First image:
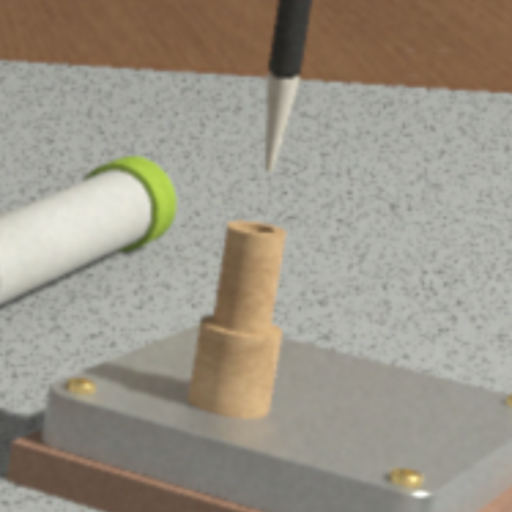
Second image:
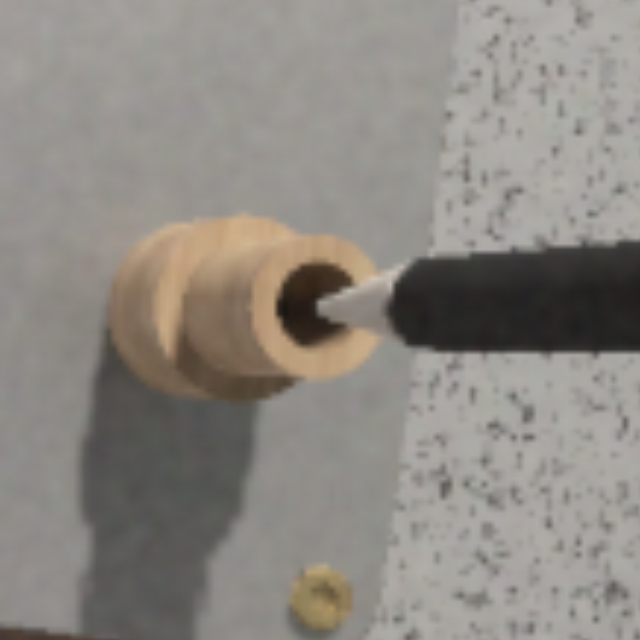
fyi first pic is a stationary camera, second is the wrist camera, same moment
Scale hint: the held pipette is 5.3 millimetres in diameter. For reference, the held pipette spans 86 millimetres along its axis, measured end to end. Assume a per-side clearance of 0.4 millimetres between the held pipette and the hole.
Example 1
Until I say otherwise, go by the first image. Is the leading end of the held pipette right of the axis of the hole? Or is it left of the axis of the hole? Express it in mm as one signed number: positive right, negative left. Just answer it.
0.5
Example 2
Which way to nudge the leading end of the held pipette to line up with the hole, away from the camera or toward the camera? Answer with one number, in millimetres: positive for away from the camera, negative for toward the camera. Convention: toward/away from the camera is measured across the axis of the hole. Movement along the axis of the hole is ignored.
-2.8
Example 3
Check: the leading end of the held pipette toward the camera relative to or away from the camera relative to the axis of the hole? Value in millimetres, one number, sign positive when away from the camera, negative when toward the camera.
2.8
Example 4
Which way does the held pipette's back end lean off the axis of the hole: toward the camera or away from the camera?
Toward
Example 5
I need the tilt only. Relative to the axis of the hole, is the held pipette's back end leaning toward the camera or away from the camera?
Toward
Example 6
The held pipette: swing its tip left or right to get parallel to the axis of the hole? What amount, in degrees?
0 degrees
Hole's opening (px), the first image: (256, 228)
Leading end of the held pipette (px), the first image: (268, 171)
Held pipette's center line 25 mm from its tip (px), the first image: (291, 24)
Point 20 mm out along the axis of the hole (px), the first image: (275, 111)
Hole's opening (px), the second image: (319, 306)
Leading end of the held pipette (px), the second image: (324, 308)
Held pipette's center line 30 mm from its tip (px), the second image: (527, 300)
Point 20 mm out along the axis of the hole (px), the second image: (423, 303)
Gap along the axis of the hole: 9.4 mm
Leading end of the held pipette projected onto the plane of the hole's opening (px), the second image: (279, 309)
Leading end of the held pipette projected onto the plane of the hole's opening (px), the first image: (259, 225)
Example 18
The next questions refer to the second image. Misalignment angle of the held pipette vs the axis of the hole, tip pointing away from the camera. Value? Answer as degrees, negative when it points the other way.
-3
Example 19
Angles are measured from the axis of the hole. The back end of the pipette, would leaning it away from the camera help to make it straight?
No
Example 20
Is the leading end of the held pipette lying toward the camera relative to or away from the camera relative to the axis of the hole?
Toward
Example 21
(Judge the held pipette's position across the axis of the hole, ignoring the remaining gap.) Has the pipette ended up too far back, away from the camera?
No
